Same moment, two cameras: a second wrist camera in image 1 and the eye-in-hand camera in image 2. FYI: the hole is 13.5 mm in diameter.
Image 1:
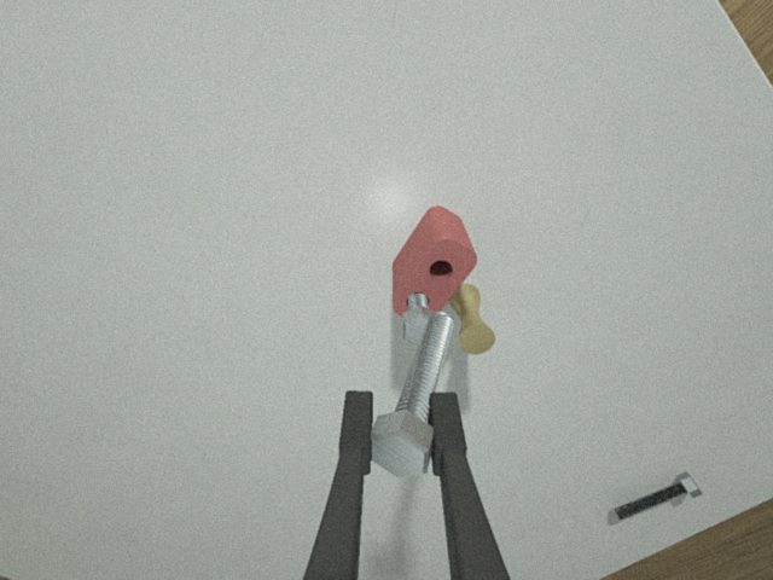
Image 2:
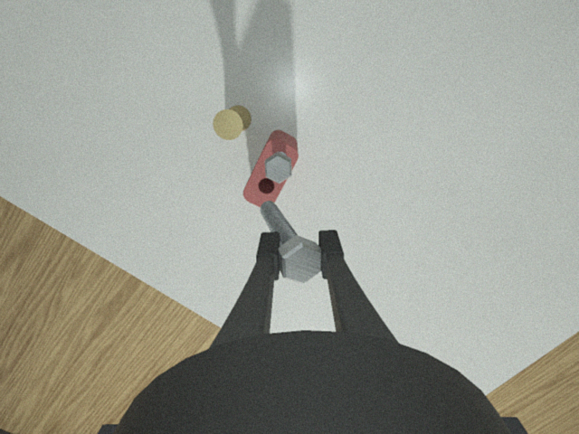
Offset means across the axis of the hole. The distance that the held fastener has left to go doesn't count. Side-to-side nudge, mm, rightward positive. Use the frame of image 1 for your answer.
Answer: 5 mm
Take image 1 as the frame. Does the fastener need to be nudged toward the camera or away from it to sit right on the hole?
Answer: Away from it
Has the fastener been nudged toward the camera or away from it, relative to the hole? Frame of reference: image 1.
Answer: Toward it
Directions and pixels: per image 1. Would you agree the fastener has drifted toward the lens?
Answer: Yes
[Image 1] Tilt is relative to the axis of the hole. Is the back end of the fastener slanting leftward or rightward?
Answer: It slants leftward.
